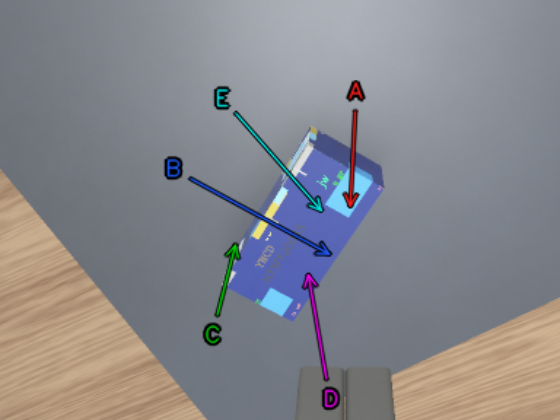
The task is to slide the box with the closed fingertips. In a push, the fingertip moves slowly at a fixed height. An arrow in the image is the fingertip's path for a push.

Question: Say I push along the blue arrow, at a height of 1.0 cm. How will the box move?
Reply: It slides, and turns counterclockwise by about 50° (seen from above).
